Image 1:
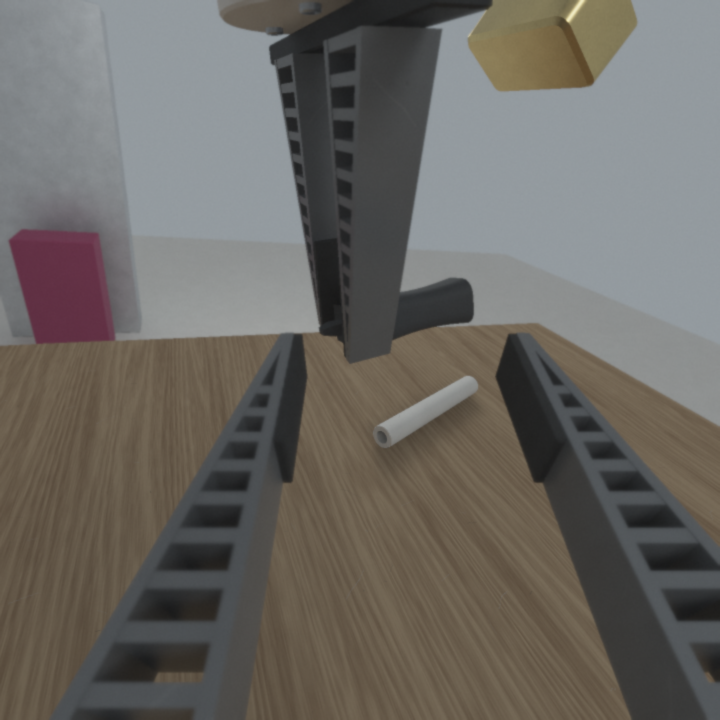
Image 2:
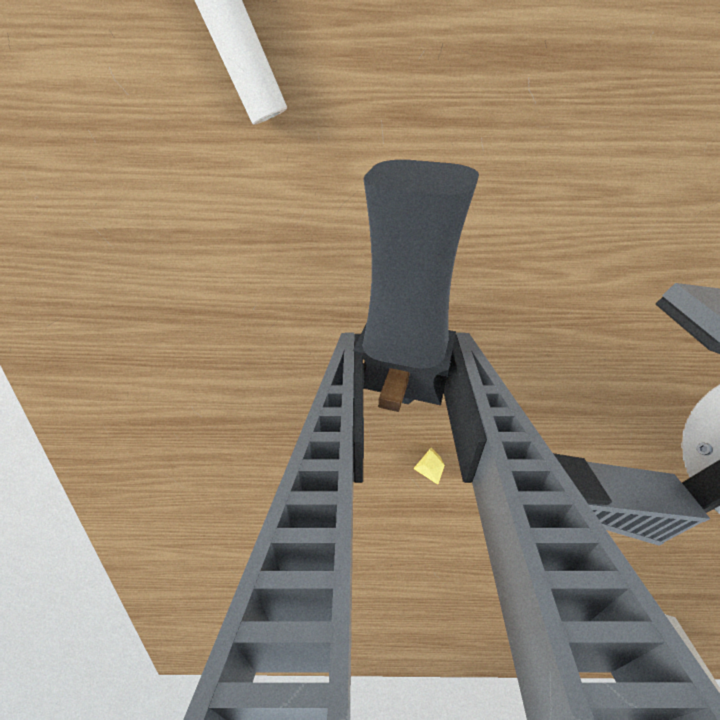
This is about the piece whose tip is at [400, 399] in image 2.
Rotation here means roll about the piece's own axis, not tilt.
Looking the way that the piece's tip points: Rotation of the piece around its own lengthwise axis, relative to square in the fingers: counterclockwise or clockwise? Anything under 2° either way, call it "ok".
Clockwise
